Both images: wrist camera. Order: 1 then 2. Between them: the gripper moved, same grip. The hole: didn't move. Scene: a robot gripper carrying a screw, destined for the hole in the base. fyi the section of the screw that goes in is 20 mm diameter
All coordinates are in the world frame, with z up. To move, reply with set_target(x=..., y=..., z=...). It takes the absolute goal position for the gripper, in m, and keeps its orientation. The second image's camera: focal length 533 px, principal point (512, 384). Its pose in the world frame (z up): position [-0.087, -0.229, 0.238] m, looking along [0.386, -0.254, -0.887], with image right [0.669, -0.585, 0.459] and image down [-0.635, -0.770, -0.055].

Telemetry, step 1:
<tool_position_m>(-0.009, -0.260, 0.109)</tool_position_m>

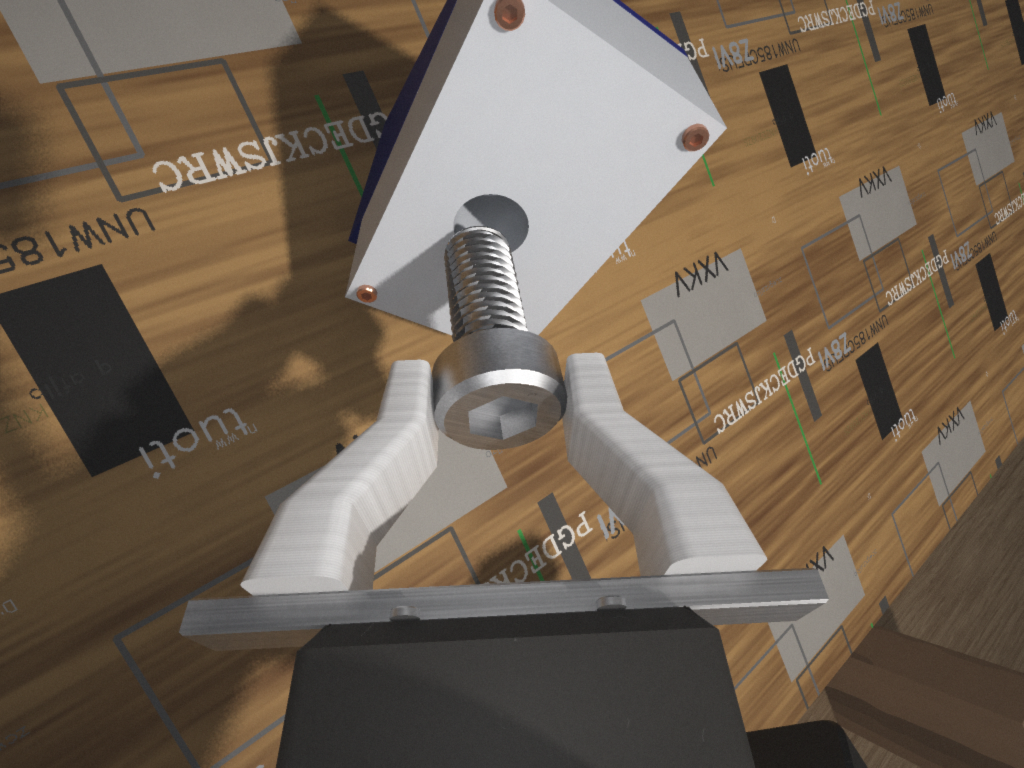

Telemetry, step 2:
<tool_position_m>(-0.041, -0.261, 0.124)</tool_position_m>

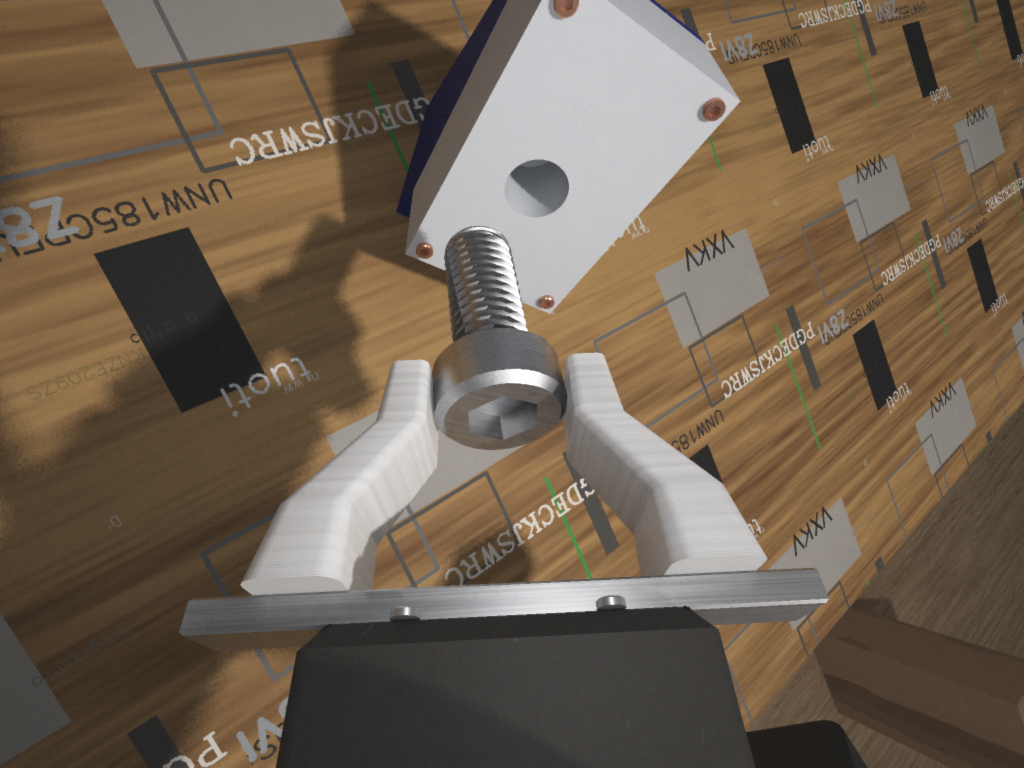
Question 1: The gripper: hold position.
set_target(x=-0.041, y=-0.261, z=0.124)

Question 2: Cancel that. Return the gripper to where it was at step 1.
set_target(x=-0.009, y=-0.260, z=0.109)
